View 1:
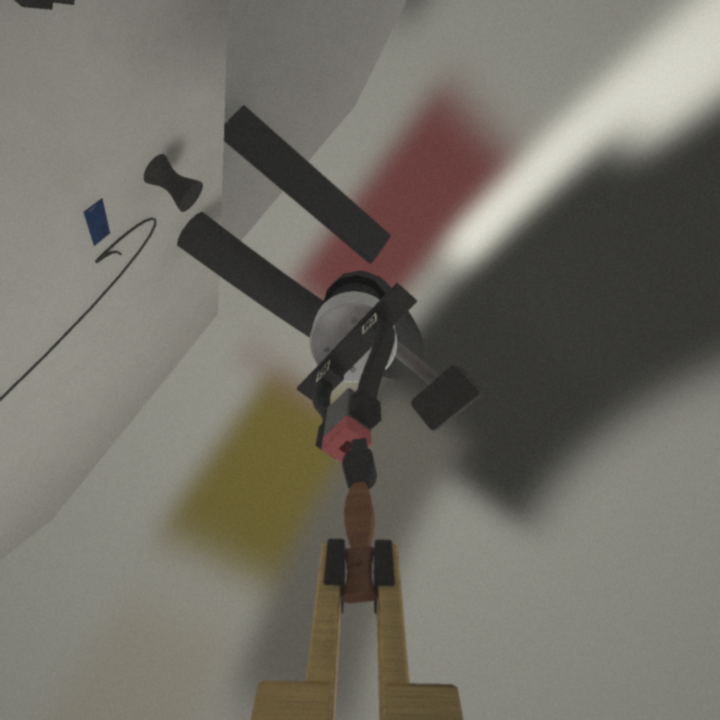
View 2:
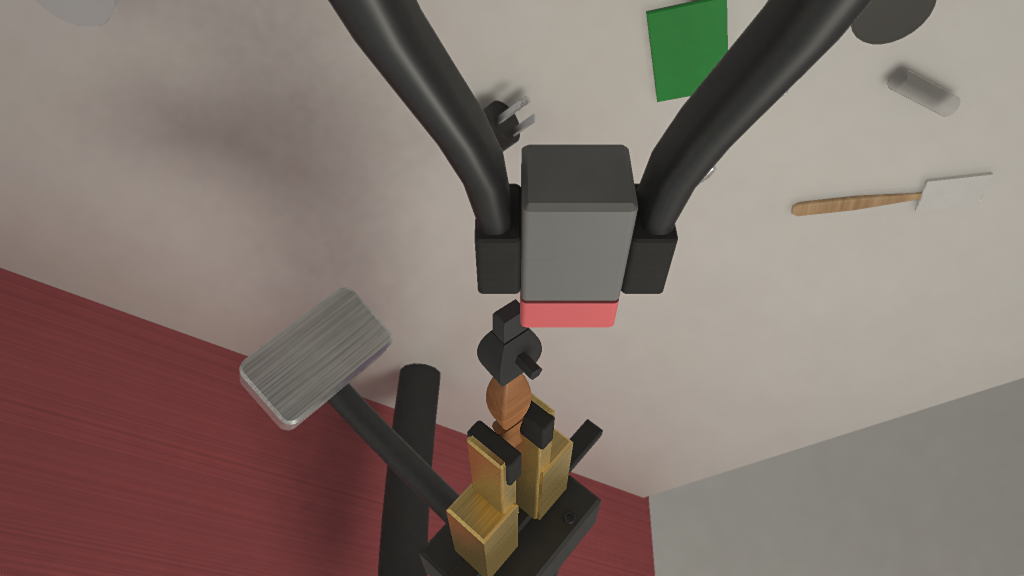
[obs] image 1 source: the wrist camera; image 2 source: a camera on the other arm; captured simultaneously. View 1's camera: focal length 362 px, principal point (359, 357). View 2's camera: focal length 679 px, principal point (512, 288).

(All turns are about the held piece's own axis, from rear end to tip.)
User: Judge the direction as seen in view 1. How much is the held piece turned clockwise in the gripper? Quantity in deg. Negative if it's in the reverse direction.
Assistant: -11
